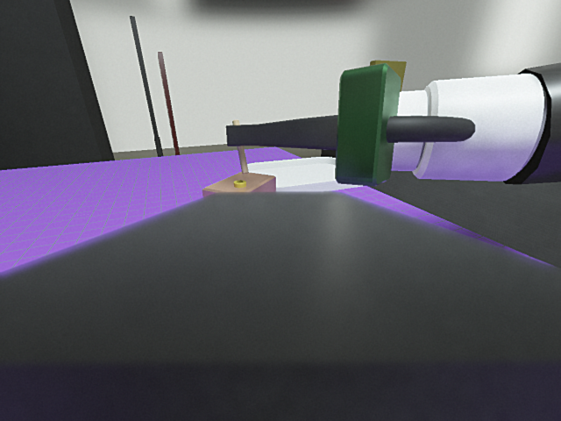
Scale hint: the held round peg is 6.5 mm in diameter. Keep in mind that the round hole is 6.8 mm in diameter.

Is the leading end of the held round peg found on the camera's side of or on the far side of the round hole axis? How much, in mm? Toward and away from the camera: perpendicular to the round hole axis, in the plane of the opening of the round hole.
Can't tell exactly from this view: probably between 4.0 mm to the camera's side and 9.0 mm to the far side. I'd look again from closer, or from another side.
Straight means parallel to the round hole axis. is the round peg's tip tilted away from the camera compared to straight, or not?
no
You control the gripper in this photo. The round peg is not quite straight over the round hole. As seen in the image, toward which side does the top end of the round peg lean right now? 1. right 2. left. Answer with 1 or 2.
2
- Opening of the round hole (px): (239, 181)
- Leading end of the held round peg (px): (245, 173)
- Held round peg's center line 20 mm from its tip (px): (241, 152)
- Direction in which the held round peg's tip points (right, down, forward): [0.17, 0.97, 0.14]
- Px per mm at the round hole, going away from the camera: 0.3
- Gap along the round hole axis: 8.3 mm
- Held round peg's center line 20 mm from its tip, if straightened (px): (244, 152)
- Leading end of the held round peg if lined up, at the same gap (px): (239, 173)
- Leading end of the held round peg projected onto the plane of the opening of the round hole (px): (246, 181)
